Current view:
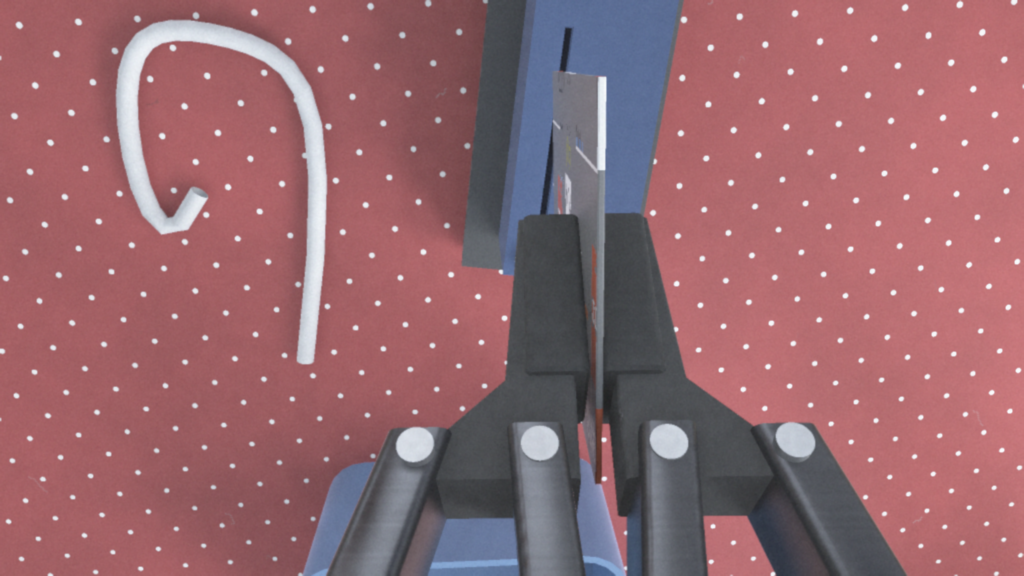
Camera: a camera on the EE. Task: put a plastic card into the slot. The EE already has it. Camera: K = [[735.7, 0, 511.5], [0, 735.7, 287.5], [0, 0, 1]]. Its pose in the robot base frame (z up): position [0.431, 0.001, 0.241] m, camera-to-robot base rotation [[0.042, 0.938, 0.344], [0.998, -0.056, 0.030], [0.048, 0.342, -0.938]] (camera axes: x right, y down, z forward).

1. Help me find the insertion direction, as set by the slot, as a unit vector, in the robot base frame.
[0.00, 0.00, -1.00]

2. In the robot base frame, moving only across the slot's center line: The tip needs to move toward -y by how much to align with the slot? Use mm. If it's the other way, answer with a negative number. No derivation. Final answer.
-3.0

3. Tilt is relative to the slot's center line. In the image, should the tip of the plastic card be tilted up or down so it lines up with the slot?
up

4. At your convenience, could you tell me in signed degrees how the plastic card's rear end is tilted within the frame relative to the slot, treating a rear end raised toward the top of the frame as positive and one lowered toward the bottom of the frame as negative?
+3°

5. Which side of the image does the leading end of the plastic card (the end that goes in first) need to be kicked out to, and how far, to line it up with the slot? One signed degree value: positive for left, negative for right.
2°

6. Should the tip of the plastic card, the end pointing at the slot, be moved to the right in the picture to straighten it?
No

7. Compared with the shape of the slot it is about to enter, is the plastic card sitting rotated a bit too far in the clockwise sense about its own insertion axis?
No

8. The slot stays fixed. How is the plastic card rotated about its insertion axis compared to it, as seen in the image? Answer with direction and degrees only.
counterclockwise 8 degrees

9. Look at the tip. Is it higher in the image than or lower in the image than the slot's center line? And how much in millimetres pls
lower, 8.7 mm

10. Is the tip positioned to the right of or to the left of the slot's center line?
left

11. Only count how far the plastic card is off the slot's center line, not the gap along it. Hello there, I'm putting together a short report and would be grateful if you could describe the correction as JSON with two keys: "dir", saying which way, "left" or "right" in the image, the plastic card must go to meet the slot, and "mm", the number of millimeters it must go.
{"dir": "right", "mm": 2.6}

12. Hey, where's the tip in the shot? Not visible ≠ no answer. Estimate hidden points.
(555, 188)

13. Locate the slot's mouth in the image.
(554, 133)

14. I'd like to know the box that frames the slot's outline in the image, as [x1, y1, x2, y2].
[538, 29, 571, 228]

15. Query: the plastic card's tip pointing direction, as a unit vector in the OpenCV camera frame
[-0.01, -0.29, 0.96]

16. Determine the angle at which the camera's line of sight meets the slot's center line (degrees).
10°

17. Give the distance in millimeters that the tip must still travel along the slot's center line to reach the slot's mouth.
Unclear when looking along the axis: probably 11 to 33 mm. A side view would settle it.

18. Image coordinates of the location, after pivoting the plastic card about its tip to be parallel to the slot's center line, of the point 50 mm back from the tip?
(585, 250)

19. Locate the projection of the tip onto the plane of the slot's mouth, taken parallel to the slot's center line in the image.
(544, 165)

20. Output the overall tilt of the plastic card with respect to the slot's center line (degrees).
4°
